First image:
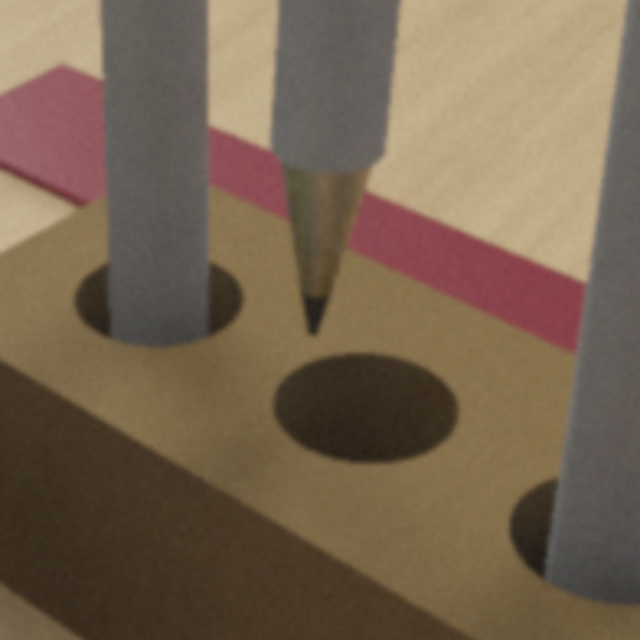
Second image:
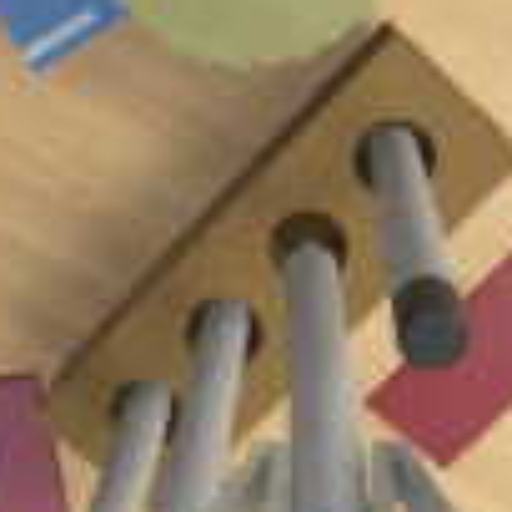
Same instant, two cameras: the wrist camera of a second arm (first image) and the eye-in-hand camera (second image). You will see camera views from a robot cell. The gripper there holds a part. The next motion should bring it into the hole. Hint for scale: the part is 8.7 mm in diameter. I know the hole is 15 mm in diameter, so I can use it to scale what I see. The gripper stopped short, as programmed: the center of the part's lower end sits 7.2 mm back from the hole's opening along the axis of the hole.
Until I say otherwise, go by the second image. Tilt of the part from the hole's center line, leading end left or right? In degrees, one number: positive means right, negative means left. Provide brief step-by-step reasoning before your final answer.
Leading end at [307, 237]
50 mm back along its center line: [317, 356]
If it were straight, that would be at [300, 344]
The difference has a component of 17.8 px right
At about 7.18 px/mm, that's 17.8 / 7.18 = 2.5 mm
Its tail end leans asin(2.5 / 50) = 3° that way, so its leading end points left
Answer: -3
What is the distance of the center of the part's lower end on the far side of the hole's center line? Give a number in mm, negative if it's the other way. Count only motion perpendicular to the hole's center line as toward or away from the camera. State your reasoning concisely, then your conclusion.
The second image: leading end at [307, 237], hole at [307, 248]
The first image: leading end at [312, 333], hole at [365, 406]
Let g be the gap along the axis, d the offset away from the second image's camera, and s the offset to the right in the second image
s ≈ -0.1 mm
In the second image it looks -2.1 mm out along the axis: 0.31 g + 0.95 d = -2.1
In the first image it looks 5.5 mm out along the axis: 0.8 g + 0.03 d + 0.6 s = 5.5
Solving: g = 7.1 mm, d = -4.5 mm
Answer: -4.5
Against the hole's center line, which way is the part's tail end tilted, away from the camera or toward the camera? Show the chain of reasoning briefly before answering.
If it were straight, the part would be seen about 17° from end-on
It's seen about 19° from end-on
Its tail end leans 19 - 17 = 2° away from the camera, so its leading end points toward the camera
Answer: away
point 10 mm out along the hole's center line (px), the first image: [371, 303]
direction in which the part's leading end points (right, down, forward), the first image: [0.00, 0.83, 0.56]
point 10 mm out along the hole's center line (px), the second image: [306, 266]
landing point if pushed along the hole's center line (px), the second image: [308, 225]
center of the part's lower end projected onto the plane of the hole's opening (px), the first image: [309, 405]
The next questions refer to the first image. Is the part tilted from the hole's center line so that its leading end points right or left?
left
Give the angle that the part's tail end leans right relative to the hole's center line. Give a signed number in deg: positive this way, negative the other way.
2
